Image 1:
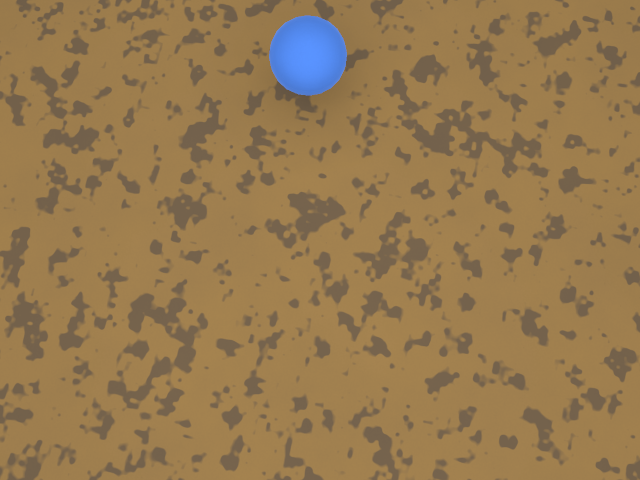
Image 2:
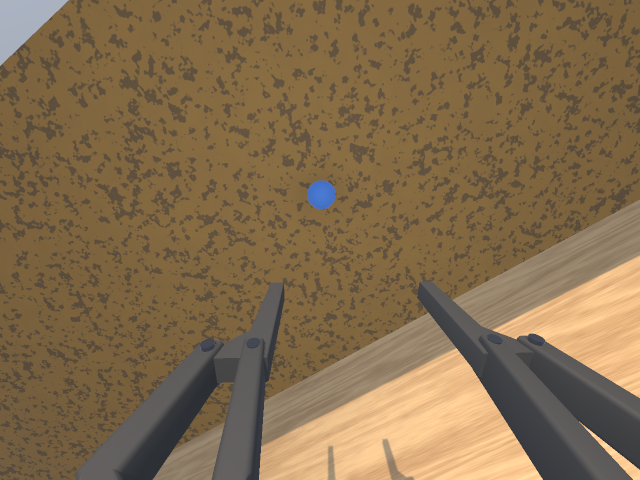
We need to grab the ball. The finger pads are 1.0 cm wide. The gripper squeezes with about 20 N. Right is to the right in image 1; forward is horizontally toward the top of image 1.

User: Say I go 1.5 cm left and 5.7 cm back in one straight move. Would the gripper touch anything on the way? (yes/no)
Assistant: no
